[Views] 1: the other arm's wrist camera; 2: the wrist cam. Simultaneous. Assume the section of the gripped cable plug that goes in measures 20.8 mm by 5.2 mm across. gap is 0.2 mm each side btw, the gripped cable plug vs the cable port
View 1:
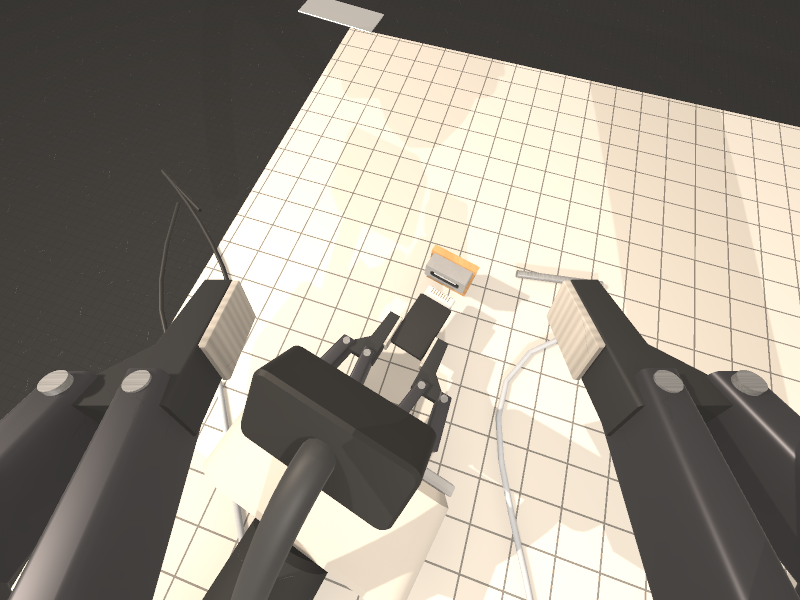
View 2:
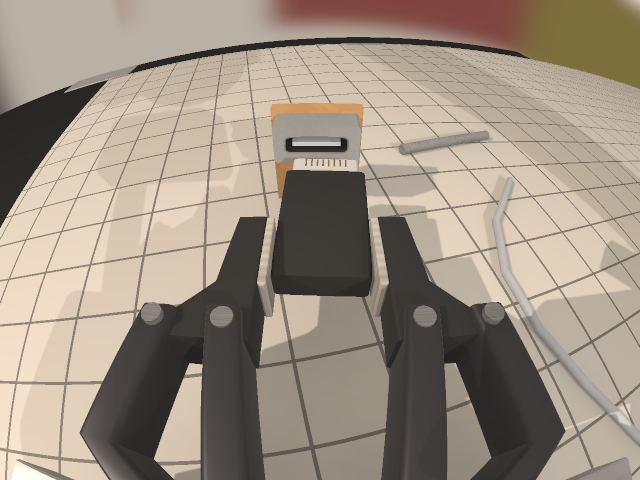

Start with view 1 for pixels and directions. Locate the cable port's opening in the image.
(444, 279)
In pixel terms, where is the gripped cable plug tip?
(441, 293)
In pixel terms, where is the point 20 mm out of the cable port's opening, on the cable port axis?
(429, 303)
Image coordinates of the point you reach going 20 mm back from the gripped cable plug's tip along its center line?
(426, 317)
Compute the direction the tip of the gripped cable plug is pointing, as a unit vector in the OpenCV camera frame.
[0.54, -0.81, 0.24]
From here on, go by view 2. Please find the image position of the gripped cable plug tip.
(326, 165)
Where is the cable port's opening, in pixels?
(316, 145)
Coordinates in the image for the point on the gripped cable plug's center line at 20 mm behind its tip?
(324, 208)
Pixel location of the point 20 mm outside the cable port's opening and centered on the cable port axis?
(315, 179)
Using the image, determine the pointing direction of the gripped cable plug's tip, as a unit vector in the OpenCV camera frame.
[0.04, -0.77, 0.64]
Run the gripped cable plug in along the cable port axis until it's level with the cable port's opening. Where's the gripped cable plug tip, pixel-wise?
(325, 151)
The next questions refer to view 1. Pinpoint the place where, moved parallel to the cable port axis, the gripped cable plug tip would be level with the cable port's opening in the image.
(447, 283)
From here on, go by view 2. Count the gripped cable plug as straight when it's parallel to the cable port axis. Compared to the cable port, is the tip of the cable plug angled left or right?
Right.
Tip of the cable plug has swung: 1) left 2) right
2
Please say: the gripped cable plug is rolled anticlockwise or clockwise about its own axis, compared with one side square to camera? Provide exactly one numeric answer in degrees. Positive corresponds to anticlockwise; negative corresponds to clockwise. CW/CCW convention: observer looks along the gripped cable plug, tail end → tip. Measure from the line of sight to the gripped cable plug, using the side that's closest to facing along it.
1.2
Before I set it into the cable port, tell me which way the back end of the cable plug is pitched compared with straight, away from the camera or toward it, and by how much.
Away from the camera by 3.9°
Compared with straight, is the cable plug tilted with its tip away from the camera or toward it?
It's tilted with its tip toward the camera.
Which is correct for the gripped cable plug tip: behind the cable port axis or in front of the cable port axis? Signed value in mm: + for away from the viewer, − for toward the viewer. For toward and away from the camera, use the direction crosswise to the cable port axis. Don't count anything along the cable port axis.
2.5
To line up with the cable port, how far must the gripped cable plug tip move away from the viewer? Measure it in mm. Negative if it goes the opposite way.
-2.5
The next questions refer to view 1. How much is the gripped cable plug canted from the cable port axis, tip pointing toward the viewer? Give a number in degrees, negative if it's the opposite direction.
4.0
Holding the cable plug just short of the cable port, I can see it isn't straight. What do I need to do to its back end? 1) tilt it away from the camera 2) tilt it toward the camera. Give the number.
2
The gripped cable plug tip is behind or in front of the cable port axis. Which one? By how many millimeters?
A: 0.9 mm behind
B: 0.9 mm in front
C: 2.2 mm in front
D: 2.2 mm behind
D
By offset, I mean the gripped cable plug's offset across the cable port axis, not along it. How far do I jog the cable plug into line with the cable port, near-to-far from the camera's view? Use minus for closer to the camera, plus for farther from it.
-2.2 mm
